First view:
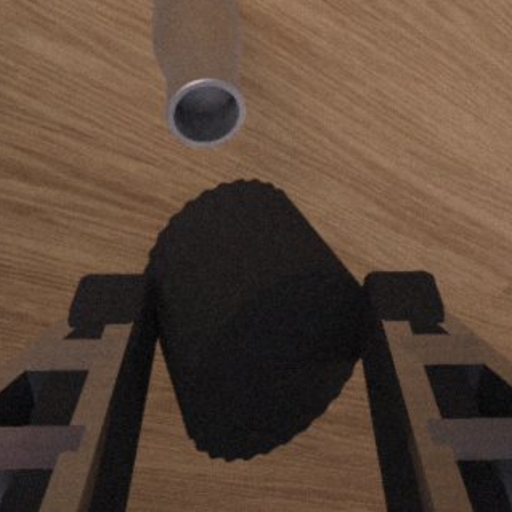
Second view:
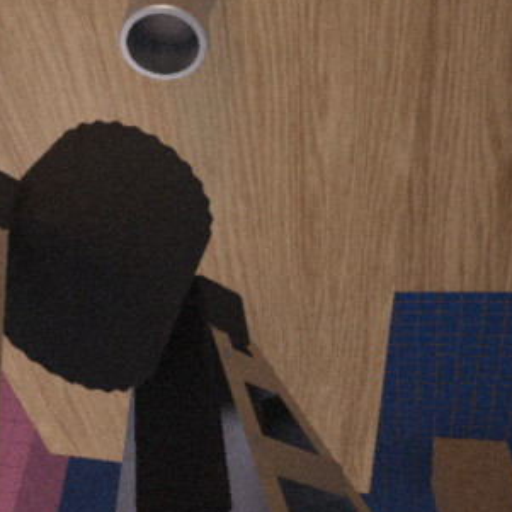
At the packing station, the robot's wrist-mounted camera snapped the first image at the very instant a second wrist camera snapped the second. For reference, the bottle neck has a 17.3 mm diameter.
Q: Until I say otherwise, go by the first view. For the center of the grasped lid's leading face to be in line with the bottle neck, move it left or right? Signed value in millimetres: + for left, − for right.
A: +0.4
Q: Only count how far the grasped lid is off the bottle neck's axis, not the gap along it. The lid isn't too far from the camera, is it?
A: No, it isn't.
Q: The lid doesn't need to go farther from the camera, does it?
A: Yes, it does.
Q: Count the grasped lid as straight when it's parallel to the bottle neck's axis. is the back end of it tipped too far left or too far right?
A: right
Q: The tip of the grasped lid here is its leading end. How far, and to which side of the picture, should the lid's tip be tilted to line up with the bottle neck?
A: 17° to the right
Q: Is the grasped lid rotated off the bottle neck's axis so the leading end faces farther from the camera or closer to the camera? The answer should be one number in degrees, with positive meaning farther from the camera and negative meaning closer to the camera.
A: +5
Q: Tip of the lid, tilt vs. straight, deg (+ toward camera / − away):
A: -5°
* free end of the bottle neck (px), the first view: (206, 114)
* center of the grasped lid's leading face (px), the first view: (225, 254)
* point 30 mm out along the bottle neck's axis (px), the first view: (219, 224)
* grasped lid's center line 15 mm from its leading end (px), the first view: (272, 339)
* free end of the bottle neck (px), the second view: (162, 45)
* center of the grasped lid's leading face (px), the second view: (126, 197)
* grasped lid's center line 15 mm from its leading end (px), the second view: (69, 283)
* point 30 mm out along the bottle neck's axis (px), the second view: (140, 158)
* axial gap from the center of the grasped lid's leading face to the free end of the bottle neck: 36.9 mm
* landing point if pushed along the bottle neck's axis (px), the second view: (157, 46)
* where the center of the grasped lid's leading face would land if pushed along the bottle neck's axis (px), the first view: (208, 110)
